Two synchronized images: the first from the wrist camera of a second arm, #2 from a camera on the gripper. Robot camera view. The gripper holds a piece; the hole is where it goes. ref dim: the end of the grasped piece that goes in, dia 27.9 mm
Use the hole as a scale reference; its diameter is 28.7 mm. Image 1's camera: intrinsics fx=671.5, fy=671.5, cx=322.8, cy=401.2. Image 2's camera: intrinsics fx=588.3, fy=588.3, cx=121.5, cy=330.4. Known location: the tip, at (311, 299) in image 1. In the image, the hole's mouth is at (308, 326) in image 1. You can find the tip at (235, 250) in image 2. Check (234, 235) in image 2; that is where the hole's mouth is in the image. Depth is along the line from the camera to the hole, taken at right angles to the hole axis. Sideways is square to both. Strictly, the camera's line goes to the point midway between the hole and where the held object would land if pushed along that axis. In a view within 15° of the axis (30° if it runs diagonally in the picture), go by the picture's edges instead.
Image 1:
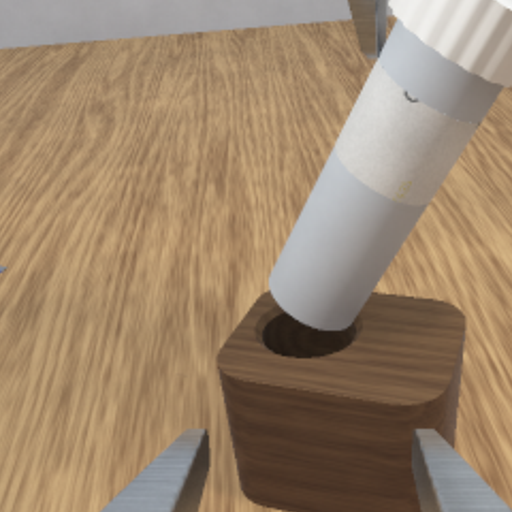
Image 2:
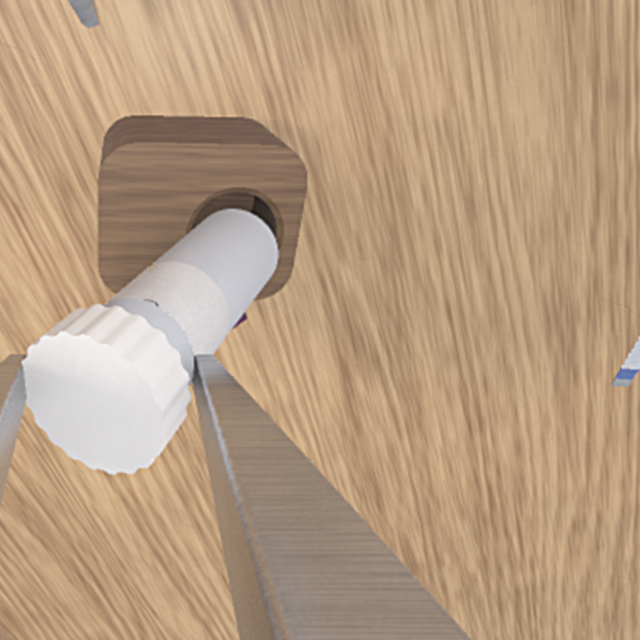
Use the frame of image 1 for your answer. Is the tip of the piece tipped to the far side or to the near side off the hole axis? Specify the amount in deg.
far side, 8 degrees
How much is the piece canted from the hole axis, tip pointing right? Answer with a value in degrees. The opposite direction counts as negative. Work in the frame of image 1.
-28
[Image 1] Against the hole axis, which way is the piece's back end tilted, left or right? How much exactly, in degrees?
right, 28 degrees
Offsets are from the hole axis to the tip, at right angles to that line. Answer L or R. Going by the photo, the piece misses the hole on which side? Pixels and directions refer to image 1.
R
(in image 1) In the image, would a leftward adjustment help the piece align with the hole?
Yes
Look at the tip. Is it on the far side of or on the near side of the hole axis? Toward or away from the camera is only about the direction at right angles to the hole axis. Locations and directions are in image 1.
far side
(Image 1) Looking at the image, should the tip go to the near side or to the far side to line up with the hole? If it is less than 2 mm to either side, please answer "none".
none
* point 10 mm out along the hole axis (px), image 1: (306, 297)
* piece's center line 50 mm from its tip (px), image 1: (395, 152)
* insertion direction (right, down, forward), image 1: [0.05, 0.77, 0.63]
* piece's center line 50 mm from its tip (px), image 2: (170, 319)
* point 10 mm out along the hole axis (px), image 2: (239, 246)
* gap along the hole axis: 8.5 mm
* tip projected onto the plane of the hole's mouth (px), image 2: (231, 241)
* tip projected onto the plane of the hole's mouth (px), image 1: (313, 323)
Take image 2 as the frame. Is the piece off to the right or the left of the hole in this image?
The left
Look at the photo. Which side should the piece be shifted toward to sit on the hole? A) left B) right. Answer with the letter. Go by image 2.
B
